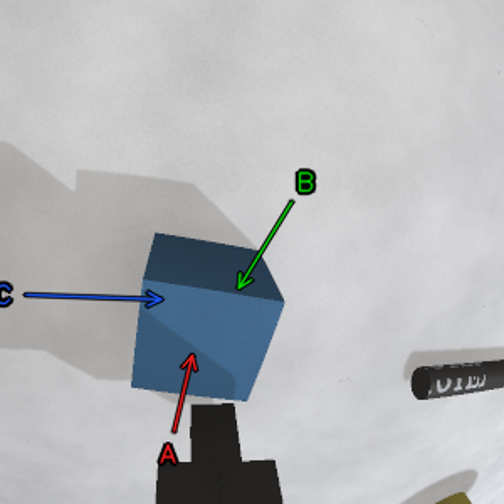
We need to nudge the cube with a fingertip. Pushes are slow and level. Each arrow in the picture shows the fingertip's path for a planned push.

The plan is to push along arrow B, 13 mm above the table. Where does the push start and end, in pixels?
From [291, 201] to [238, 287]

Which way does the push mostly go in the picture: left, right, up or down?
down

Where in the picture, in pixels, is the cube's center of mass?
[199, 314]

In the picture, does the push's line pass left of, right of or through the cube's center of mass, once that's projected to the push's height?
Right of it

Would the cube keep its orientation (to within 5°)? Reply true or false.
false
